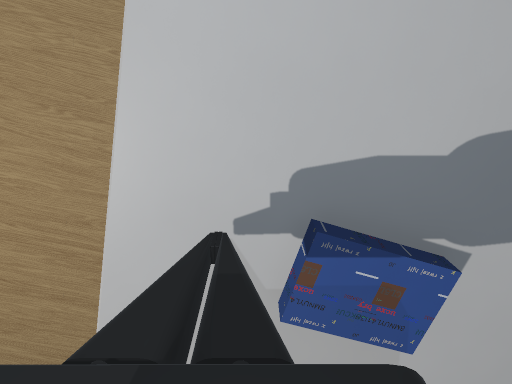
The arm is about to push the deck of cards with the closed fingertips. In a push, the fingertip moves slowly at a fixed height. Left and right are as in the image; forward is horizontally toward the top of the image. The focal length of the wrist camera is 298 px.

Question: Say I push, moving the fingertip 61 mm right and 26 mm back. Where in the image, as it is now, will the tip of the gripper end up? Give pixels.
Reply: (324, 278)

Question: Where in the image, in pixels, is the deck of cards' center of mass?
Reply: (363, 288)

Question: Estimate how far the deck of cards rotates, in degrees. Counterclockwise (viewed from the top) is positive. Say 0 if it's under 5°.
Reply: 0

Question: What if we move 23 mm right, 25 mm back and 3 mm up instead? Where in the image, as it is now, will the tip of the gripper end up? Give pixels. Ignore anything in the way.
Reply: (260, 281)

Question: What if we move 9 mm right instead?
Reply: (235, 239)
